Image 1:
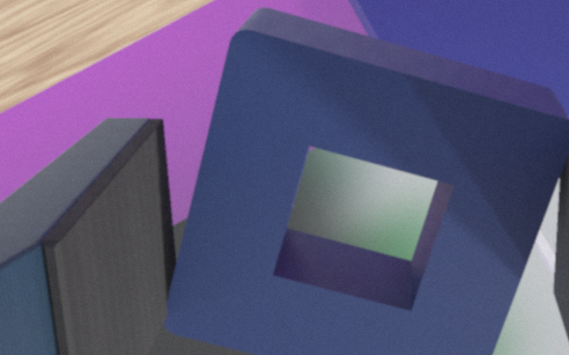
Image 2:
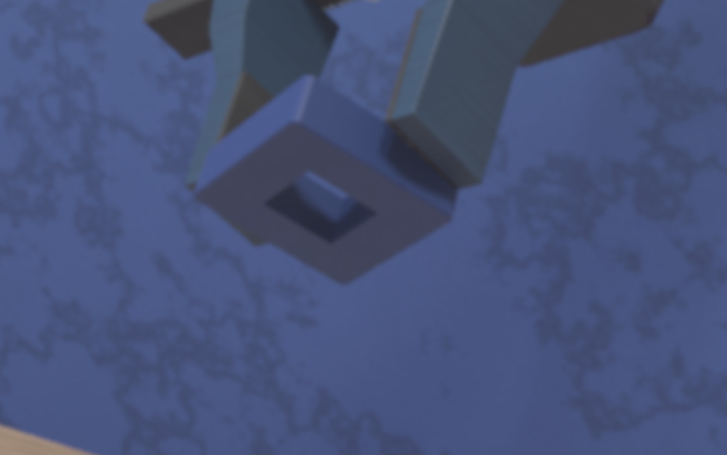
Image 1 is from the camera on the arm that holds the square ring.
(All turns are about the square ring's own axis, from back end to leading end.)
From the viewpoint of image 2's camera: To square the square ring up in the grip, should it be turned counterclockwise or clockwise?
clockwise

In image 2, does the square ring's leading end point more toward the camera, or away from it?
toward

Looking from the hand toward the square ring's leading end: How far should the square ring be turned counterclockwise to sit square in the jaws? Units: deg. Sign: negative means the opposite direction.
16.4
